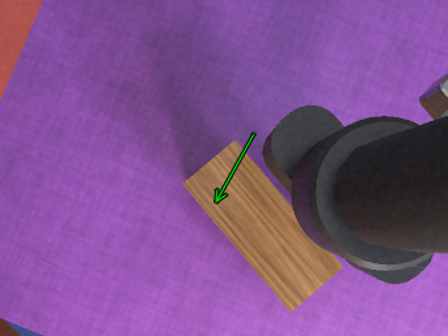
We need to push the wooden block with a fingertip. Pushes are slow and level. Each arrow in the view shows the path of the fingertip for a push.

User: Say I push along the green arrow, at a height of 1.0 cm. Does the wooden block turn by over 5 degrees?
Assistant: Yes
